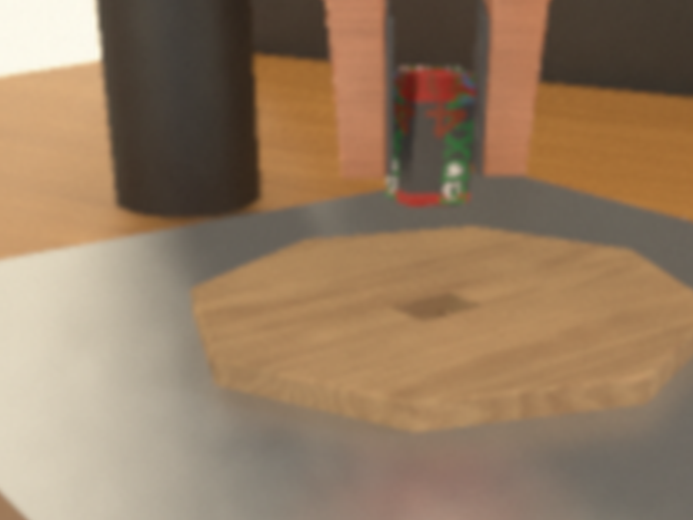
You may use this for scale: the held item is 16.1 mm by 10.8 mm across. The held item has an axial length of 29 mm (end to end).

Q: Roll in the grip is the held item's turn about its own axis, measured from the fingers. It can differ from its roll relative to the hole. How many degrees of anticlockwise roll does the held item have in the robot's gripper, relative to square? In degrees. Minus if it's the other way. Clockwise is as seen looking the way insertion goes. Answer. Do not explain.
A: 27

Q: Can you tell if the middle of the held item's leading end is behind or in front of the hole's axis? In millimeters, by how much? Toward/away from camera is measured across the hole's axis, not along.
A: Can't tell exactly from this view: probably between 3.0 mm in front and 8.0 mm behind. A closer look or another angle would help.

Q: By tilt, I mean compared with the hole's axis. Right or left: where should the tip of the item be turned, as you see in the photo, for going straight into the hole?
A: right

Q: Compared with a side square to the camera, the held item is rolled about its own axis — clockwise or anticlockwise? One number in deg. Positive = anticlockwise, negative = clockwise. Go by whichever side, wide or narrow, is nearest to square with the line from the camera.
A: 32

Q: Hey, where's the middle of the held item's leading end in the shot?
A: [426, 200]

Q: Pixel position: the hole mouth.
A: [436, 306]

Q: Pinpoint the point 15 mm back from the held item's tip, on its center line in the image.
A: [432, 134]

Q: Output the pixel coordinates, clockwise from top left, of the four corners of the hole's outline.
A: [390, 307], [448, 292], [482, 305], [422, 321]

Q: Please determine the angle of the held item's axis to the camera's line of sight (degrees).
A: 78°

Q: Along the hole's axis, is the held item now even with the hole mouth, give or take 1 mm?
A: no

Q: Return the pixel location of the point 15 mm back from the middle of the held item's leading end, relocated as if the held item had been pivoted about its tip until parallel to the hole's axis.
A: [426, 135]

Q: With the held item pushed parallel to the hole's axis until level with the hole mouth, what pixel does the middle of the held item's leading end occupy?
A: [427, 307]
